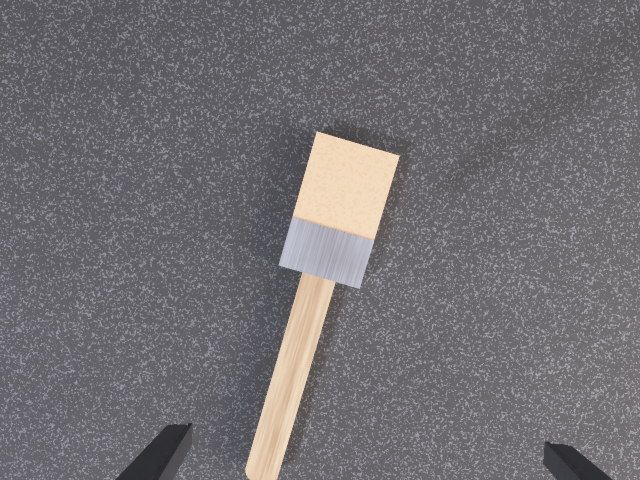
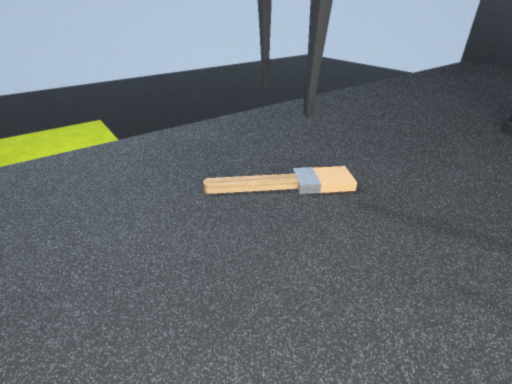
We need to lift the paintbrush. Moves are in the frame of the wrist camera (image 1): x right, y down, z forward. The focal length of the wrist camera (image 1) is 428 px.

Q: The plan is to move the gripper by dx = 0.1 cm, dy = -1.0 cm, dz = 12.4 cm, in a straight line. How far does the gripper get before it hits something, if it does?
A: About 11.7 cm
